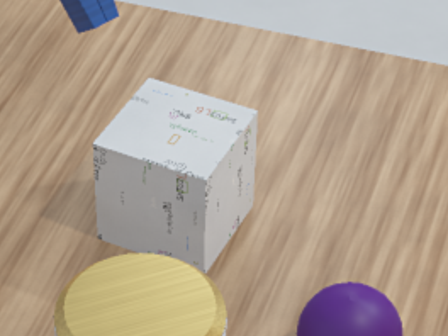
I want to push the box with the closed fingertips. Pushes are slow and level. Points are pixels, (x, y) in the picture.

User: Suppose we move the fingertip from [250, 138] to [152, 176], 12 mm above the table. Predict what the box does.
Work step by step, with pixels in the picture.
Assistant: In the picture, it goes mostly left.
The center of mass is at [176, 175]. Projected to the push's height, it's at [176, 205].
The push's line passes above the center of mass.
Pushing left, above the center of mass, turns it counterclockwise.
Answer: It slides, and turns counterclockwise by about 40° (seen from above).
